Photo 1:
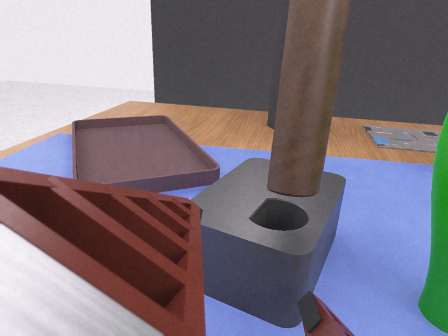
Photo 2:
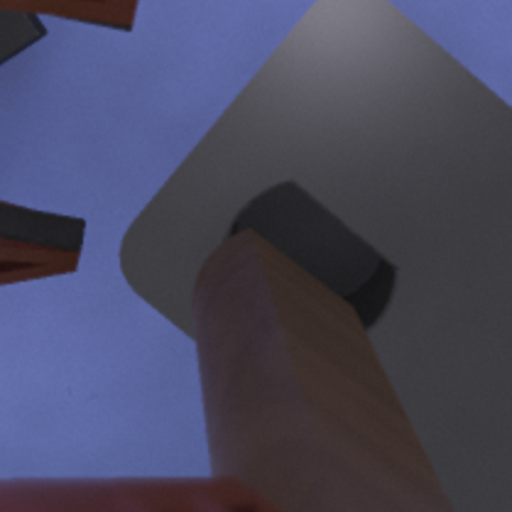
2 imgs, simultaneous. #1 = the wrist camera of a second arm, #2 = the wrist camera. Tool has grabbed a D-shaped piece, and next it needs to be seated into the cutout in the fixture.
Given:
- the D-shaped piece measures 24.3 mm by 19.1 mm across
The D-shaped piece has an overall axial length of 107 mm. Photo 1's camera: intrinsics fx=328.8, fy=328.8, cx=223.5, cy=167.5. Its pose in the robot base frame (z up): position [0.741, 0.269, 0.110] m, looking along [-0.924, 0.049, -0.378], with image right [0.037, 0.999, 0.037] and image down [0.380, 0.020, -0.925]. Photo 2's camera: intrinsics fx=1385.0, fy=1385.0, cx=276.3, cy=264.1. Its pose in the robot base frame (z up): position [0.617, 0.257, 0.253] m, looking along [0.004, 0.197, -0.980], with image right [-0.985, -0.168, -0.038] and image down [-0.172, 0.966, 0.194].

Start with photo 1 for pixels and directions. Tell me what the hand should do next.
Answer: Tilt the D-shaped piece's tail end 9 degrees closer to the camera, pivoting on its leading end. Shift the D-shaped piece 4 mm left and 4 mm farther from the camera. Then push it straight in.
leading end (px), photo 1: (289, 188)
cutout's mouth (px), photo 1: (276, 212)
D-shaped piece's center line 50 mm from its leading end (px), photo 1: (307, 64)
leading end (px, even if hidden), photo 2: (272, 301)
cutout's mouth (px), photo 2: (309, 267)
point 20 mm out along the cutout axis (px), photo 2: (307, 294)
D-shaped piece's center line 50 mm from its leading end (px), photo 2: (312, 429)
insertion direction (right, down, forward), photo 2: [0.04, -0.19, 0.98]
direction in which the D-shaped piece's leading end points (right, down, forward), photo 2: [-0.10, -0.27, 0.96]
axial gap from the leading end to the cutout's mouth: 15 mm
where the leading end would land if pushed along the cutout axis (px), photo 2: (275, 281)
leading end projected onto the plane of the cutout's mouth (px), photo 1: (286, 218)
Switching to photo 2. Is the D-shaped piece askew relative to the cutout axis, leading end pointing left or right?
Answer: left
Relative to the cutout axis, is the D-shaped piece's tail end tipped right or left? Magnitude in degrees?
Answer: right, 8 degrees
